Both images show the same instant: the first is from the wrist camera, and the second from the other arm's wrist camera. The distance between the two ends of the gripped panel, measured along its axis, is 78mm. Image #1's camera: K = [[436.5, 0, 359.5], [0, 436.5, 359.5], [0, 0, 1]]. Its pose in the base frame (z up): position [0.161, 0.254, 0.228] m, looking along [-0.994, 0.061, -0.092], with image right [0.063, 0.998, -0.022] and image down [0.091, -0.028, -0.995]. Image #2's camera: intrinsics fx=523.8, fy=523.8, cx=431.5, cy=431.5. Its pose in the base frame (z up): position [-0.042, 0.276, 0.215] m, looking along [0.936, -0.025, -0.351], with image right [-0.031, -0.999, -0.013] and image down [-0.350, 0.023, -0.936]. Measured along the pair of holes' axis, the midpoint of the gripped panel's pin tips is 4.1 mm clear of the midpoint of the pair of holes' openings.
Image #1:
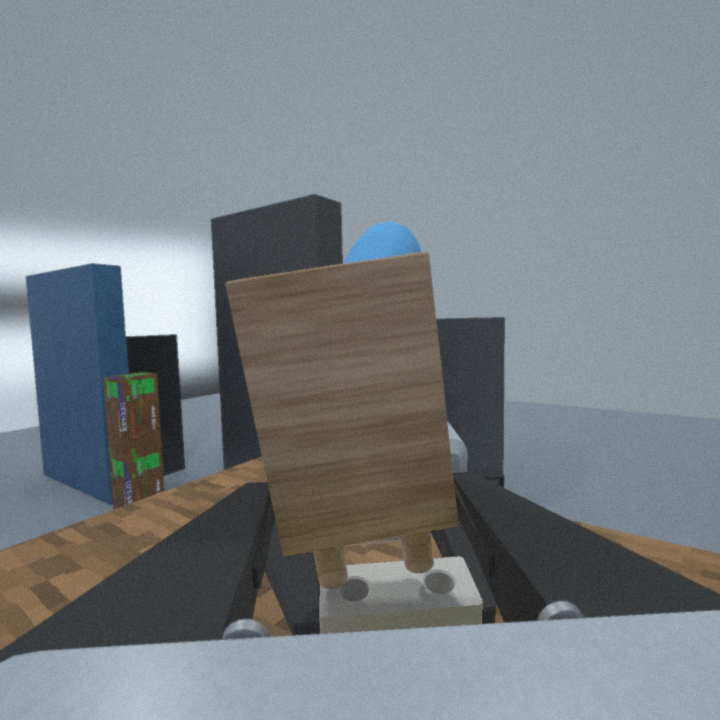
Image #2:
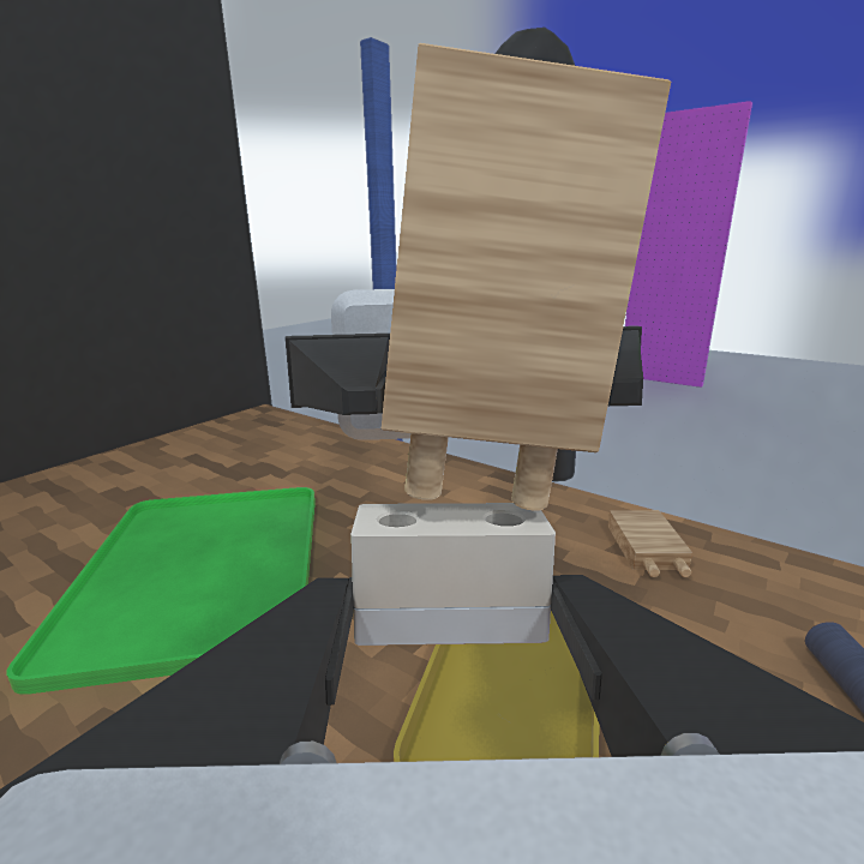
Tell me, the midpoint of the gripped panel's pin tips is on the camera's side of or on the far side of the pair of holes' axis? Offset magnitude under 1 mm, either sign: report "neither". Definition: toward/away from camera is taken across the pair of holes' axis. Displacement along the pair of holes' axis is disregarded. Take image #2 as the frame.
neither
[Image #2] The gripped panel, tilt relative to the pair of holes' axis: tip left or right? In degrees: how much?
Left, 6.4°
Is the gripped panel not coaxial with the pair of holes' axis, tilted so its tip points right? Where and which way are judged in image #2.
No
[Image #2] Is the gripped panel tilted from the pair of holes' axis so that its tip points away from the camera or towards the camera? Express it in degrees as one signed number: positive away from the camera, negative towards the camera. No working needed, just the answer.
0.0
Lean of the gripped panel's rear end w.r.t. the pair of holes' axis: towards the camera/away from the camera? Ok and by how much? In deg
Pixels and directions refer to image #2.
0.0°
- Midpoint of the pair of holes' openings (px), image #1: (396,584)
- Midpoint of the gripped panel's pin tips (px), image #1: (376,572)
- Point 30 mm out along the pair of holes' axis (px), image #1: (394,479)
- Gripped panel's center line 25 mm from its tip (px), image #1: (362,484)
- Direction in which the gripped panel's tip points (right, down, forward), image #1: [0.15, 0.96, 0.22]
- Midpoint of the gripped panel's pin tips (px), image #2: (476,499)
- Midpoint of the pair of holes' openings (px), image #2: (451,518)
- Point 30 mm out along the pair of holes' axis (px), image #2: (453,375)
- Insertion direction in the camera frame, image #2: [0.00, 0.98, 0.22]
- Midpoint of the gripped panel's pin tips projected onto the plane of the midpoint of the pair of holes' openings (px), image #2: (475,518)
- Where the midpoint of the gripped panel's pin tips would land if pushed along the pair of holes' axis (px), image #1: (377,586)
